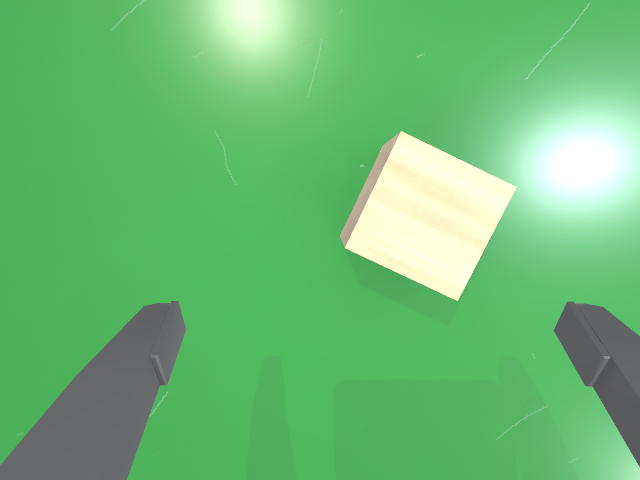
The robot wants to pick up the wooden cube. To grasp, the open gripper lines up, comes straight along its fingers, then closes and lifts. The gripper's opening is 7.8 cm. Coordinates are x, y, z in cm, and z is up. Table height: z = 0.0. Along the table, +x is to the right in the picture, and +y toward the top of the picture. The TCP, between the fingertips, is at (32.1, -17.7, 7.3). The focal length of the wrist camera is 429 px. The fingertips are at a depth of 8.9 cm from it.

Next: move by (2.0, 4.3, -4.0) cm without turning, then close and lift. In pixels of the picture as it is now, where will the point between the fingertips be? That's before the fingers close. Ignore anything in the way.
(425, 133)

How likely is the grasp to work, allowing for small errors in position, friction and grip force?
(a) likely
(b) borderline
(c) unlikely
c
